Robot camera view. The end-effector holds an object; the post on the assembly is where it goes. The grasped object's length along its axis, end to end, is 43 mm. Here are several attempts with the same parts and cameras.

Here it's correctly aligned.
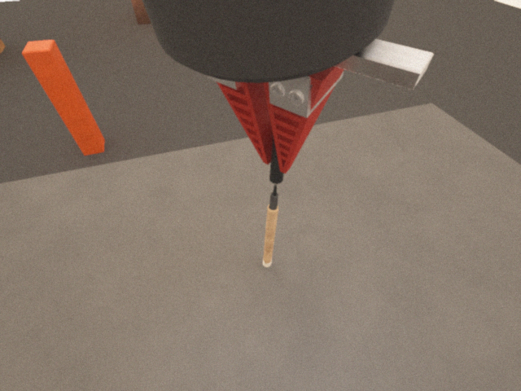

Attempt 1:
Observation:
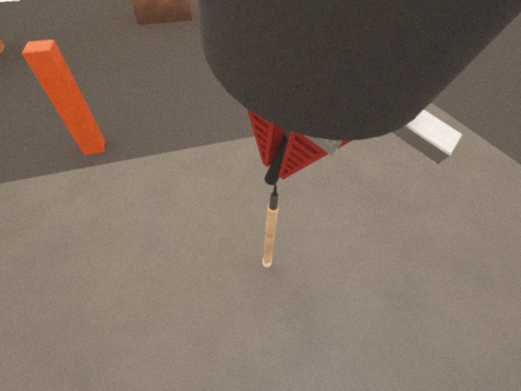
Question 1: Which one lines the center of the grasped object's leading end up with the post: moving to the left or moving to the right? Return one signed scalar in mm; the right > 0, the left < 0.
3.7
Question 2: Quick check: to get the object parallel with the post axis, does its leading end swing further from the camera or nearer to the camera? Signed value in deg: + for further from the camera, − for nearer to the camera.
-7
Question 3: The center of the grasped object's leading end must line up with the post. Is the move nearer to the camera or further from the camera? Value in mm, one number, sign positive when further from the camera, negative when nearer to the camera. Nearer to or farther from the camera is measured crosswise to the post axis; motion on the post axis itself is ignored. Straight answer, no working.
-1.6
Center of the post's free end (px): (275, 185)

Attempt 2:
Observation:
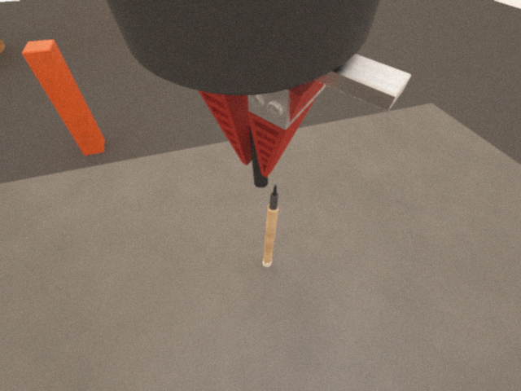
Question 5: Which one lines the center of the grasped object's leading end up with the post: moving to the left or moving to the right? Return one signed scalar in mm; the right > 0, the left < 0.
9.7
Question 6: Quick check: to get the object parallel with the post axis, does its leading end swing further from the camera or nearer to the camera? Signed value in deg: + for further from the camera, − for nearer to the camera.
4
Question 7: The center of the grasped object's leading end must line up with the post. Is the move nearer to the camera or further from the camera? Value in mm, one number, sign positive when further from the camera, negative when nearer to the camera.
6.0
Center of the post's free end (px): (275, 185)

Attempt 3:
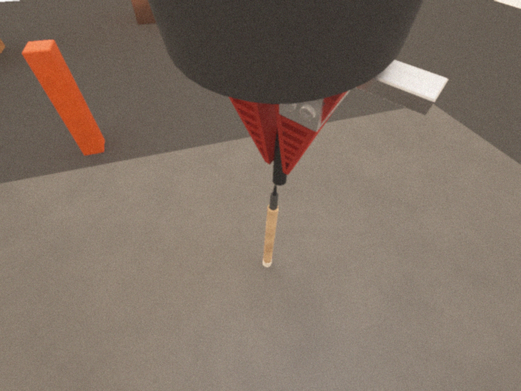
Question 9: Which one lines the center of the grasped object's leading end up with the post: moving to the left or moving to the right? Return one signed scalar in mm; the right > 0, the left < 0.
-2.3
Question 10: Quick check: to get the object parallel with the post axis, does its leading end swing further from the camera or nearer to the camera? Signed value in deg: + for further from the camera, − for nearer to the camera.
6
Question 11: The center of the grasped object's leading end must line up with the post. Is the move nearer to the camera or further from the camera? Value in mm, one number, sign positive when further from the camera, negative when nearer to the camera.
1.6
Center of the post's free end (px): (275, 185)

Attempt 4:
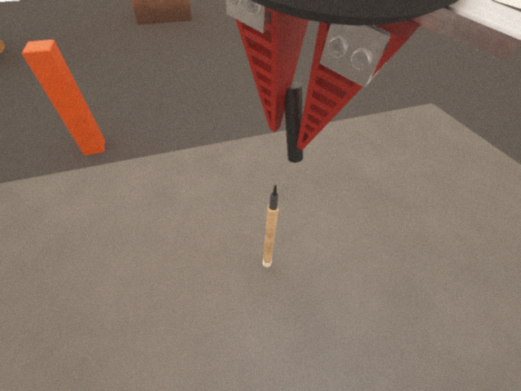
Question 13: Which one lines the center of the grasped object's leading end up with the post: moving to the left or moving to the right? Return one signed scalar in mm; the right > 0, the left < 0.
-10.2
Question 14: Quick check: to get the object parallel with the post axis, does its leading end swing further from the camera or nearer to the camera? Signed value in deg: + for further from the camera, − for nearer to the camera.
5
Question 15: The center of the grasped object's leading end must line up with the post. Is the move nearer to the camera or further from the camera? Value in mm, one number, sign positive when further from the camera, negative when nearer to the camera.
1.8
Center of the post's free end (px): (275, 185)

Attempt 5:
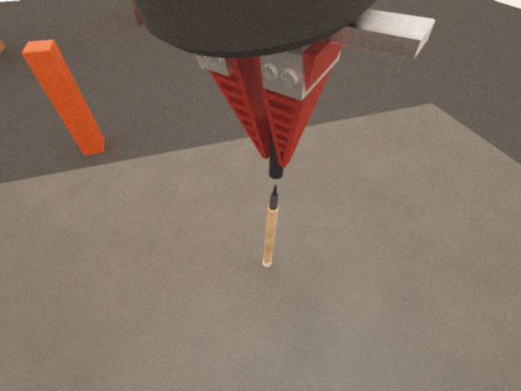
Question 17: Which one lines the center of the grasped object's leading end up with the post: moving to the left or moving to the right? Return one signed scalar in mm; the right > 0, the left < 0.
0.5
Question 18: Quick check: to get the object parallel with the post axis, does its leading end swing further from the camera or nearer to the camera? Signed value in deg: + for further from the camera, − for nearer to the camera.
1
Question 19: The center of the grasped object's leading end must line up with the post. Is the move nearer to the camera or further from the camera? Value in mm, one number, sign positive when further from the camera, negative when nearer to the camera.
2.0
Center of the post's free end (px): (275, 185)
